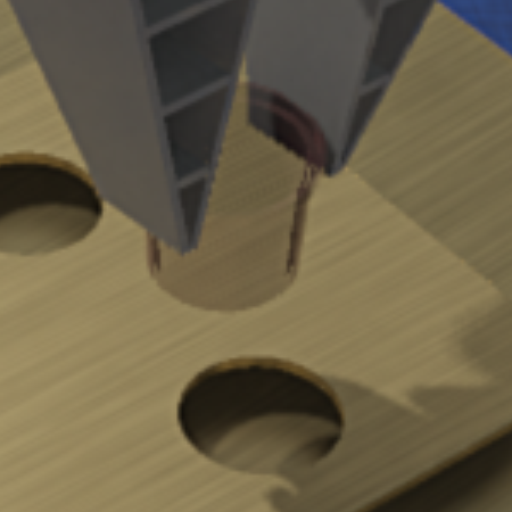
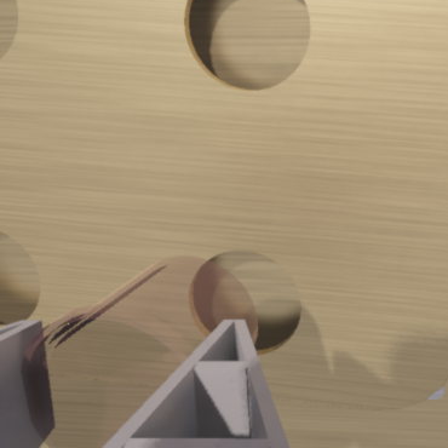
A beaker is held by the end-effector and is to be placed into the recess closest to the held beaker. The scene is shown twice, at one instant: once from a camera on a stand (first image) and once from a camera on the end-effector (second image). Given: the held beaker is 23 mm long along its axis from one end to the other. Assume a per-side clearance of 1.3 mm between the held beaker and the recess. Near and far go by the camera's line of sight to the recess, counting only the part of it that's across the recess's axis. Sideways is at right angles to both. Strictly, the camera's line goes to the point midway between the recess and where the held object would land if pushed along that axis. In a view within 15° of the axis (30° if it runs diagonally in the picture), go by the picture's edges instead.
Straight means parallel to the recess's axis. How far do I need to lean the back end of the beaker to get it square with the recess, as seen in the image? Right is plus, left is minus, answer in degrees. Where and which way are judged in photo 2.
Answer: 2°

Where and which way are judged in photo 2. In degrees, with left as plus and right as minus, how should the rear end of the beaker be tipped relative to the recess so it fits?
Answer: -2°

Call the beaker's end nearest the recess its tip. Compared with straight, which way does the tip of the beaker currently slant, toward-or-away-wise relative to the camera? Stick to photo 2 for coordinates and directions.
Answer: Toward the camera

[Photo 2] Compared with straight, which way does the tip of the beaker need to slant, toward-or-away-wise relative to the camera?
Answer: Away from the camera

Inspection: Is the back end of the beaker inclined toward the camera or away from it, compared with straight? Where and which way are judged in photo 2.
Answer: The back end is inclined 4° away from the camera.

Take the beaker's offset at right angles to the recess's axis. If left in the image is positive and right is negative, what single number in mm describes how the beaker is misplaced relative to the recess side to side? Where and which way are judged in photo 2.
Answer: +7 mm

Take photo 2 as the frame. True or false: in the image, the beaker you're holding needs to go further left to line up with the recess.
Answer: False

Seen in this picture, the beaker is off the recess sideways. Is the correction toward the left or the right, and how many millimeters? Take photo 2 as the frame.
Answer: Toward the right, 7 mm

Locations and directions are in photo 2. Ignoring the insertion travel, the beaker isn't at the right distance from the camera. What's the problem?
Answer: It's too close to the camera.
